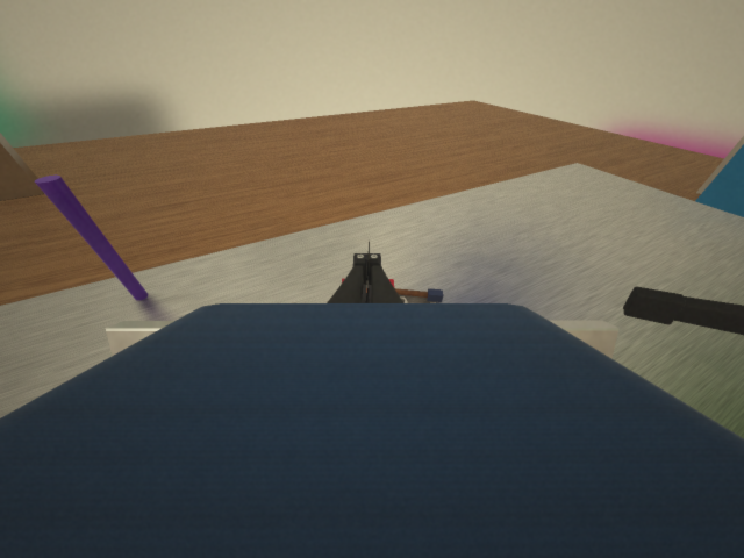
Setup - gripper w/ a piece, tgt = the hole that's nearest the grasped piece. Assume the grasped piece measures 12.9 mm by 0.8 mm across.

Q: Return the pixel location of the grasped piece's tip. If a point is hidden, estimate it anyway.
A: (366, 285)

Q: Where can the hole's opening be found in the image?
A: (367, 295)

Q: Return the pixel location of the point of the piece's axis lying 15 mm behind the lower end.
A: (367, 267)

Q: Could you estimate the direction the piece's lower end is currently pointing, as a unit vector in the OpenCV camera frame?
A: [-0.06, 0.74, 0.67]

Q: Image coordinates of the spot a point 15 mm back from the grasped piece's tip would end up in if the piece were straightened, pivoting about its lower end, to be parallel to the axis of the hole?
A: (366, 267)

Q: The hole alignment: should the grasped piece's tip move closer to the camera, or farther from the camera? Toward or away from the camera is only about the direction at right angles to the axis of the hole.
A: closer

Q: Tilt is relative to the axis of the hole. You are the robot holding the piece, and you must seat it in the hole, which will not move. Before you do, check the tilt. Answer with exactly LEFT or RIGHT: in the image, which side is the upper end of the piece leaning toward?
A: RIGHT

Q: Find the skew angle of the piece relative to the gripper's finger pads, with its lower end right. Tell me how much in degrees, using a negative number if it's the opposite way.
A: -3

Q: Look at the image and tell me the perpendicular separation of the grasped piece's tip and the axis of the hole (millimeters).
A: 1.7
